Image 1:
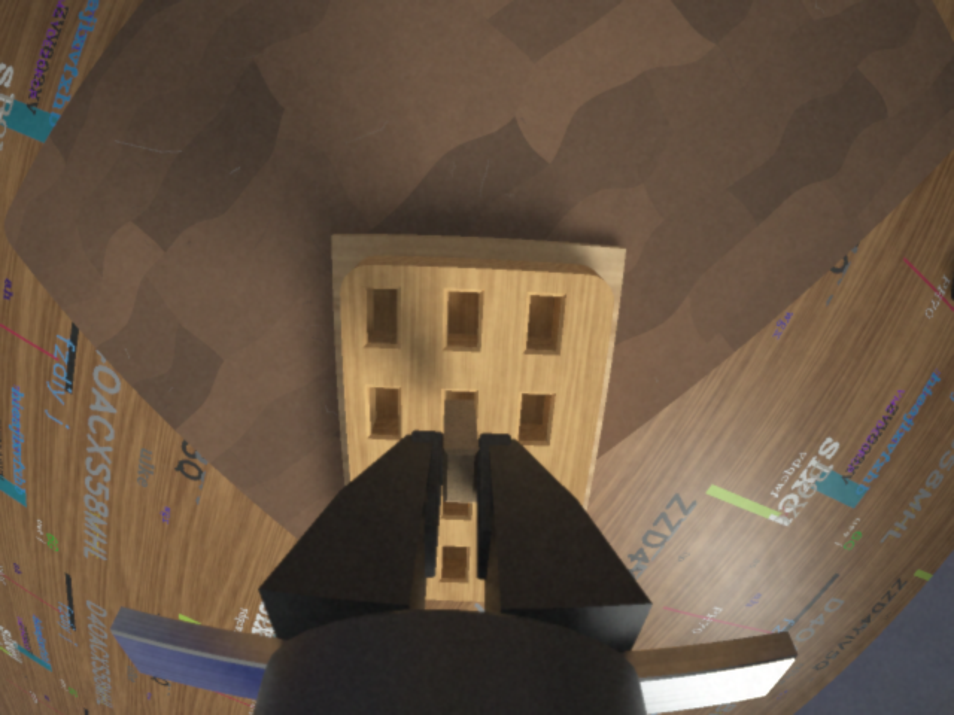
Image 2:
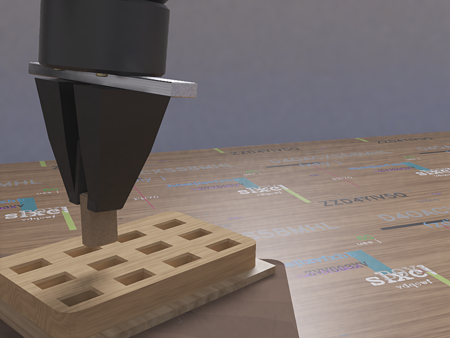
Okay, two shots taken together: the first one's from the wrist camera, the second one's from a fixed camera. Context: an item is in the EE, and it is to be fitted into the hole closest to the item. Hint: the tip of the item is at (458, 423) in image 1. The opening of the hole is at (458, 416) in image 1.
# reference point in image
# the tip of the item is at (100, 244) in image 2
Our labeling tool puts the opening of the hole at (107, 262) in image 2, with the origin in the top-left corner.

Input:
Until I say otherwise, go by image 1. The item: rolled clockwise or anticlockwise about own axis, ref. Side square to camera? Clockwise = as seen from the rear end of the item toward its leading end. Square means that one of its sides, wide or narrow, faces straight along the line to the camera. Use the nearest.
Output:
clockwise
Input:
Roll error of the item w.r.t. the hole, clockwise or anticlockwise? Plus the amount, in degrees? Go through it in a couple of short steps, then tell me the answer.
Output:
Across its leading end, its midline runs from (447, 422) to (469, 423)
Matched to the hole, that would run from (447, 422) to (469, 423)
So it's rolled about 0°
Final answer: 0 degrees
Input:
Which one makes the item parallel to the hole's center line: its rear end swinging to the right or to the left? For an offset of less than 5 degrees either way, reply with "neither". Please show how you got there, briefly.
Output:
Leading end at (458, 423)
20 mm back along its center line: (459, 464)
If it were straight, that would be at (456, 463)
The difference has a component of 3.6 px to the right
At about 4.23 px/mm, that's 3.6 / 4.23 = 0.9 mm
Its rear end leans asin(0.9 / 20) = 3° that way, so its leading end points to the left
Final answer: neither
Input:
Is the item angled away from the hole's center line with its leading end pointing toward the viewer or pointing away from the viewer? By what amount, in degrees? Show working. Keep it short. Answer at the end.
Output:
Leading end at (458, 423)
20 mm back along its center line: (459, 464)
If it were straight, that would be at (456, 463)
The difference has a component of 1.0 px away from the viewer
At about 3.53 px/mm, that's 1.0 / 3.53 = 0.3 mm
Its rear end leans asin(0.3 / 20) = 1° that way, so its leading end points toward the viewer
Final answer: toward, 1 degree
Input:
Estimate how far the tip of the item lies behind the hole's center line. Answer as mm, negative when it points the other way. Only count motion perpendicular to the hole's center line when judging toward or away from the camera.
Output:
-3.8
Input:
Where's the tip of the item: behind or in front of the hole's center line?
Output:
in front
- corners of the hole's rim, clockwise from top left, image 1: (444, 391), (474, 393), (472, 440), (443, 439)
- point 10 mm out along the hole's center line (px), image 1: (458, 433)
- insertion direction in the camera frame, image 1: [-0.01, -0.37, 0.93]
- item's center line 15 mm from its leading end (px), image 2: (98, 214)
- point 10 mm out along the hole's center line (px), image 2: (107, 243)
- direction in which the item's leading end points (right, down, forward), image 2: [0.00, 0.98, 0.21]
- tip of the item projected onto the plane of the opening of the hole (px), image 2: (101, 264)
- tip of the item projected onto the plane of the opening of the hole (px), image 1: (459, 405)
